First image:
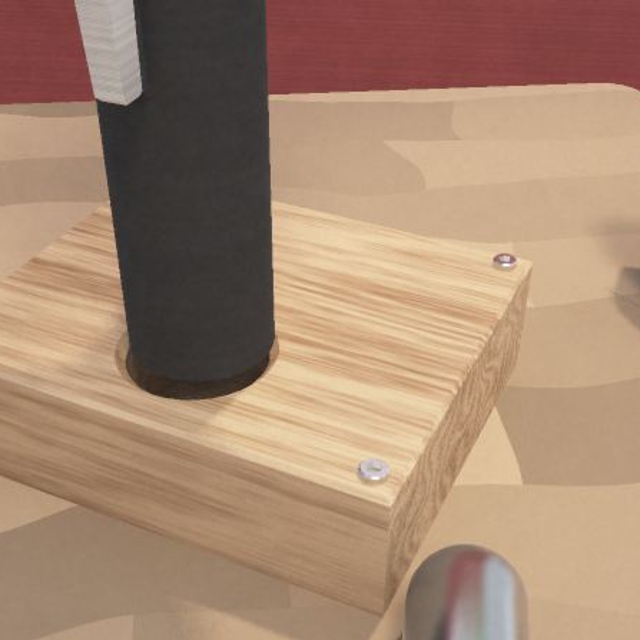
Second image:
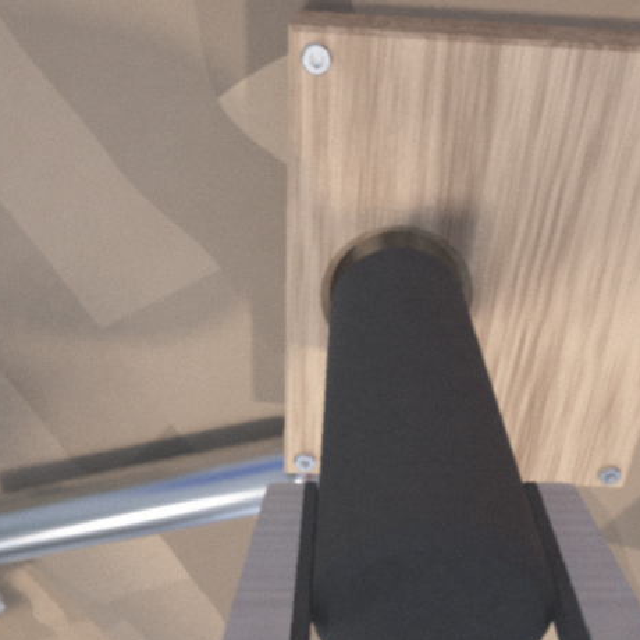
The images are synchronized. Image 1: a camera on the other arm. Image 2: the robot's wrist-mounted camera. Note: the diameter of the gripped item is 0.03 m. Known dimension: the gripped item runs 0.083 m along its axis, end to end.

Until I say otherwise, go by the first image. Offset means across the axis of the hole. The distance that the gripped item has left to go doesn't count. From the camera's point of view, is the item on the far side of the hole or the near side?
The near side
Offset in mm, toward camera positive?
0.7 mm
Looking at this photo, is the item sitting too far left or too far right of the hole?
It's sitting too far right.
